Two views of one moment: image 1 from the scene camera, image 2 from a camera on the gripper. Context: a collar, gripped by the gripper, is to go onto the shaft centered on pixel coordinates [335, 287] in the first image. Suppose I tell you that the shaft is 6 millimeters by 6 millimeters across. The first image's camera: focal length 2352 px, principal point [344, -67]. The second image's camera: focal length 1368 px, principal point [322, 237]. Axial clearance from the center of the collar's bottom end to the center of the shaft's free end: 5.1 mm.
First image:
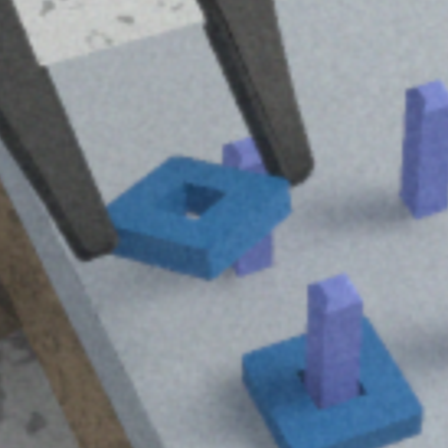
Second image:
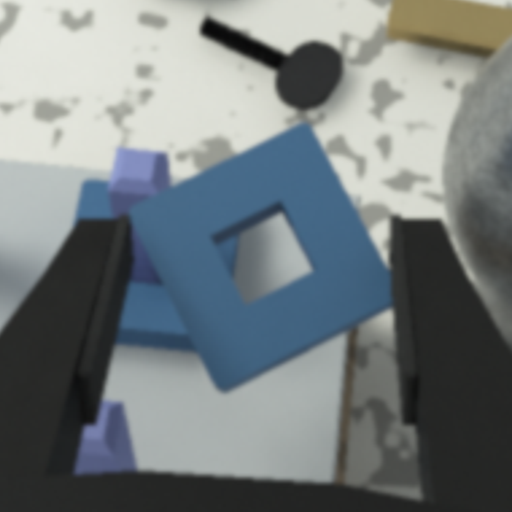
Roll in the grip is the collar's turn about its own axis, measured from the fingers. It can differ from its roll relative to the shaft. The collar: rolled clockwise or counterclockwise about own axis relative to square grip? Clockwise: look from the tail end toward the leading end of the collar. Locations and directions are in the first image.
Counterclockwise
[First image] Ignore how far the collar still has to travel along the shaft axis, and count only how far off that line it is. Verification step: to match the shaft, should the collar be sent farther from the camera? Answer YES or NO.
NO
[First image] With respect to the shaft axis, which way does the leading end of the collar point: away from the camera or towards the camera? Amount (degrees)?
16° towards
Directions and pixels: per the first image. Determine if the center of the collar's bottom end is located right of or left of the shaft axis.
Left
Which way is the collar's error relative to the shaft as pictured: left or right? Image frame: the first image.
Left
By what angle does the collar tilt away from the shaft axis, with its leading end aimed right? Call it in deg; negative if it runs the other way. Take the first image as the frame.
7
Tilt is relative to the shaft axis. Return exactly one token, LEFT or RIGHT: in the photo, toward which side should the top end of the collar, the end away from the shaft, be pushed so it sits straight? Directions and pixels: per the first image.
RIGHT
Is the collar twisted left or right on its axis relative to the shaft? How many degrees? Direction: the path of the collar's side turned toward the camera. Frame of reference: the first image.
33° right
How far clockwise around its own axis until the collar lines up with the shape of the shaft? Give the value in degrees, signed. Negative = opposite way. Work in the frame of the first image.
33
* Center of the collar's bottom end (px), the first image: [194, 231]
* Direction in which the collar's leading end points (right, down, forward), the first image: [0.09, 0.92, 0.39]
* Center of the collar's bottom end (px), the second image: [265, 262]
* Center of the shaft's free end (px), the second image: [137, 165]
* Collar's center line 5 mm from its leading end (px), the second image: [263, 252]
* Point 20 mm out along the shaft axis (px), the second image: [122, 58]
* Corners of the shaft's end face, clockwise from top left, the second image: [124, 150], [155, 153], [151, 180], [119, 177]
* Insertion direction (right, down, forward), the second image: [-0.04, 0.50, 0.86]
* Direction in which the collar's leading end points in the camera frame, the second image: [0.00, 0.22, 0.98]
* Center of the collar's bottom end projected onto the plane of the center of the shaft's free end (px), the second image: [265, 285]
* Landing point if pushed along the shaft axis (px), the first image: [194, 256]
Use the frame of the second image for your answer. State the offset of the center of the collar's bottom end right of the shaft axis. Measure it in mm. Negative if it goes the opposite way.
13.2
